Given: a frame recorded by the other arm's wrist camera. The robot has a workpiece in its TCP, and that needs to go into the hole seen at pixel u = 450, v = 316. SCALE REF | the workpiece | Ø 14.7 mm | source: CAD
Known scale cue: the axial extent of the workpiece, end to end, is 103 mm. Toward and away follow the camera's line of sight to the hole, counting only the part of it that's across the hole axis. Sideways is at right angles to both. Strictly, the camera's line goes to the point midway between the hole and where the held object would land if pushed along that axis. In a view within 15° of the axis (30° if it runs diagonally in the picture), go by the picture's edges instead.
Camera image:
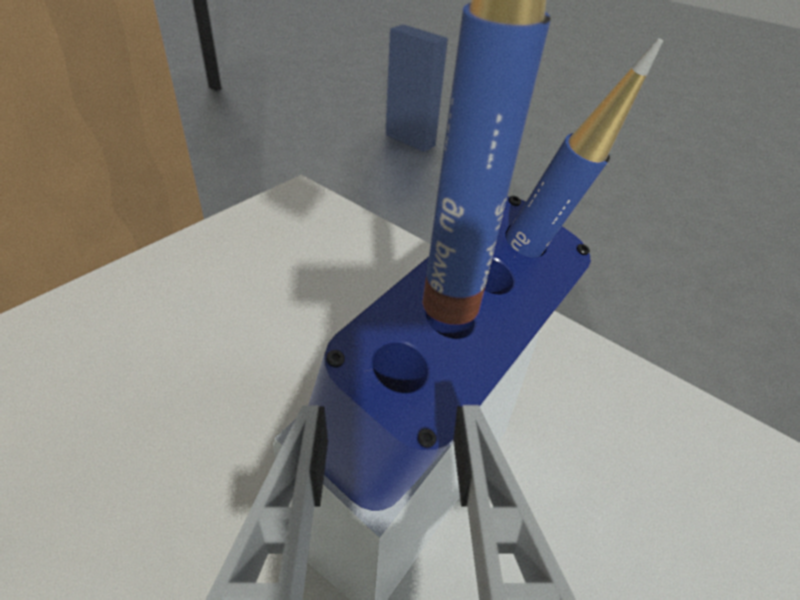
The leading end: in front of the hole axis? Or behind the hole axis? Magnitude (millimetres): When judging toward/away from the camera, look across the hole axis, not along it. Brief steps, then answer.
Leading end at (450, 306), hole at (450, 316)
Gap along the axis ≈ 18.5 mm
Pushed straight in, it lands at (428, 344)
Its miss has a component of 36.0 px toward the viewer
Scale that way ≈ 2.6 px/mm
Offset = 36.0 / 2.6 = 13.8 mm
Final answer: 13.8 mm in front

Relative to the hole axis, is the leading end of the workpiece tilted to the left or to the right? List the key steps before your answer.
Leading end at (450, 306)
50 mm back along its center line: (485, 122)
If it were straight, that would be at (542, 150)
The difference has a component of 64.3 px to the left
At about 5.25 px/mm, that's 64.3 / 5.25 = 12.2 mm
Its back end leans asin(12.2 / 50) = 14° that way, so its leading end points to the right
Final answer: right

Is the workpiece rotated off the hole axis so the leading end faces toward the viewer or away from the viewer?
toward
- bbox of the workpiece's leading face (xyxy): [426, 290, 474, 324]
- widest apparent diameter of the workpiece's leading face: 49 px
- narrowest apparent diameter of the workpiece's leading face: 33 px
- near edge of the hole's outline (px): (440, 333)
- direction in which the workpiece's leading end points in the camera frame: [-0.06, 0.71, 0.70]
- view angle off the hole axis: 42°
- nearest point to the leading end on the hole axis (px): (474, 277)
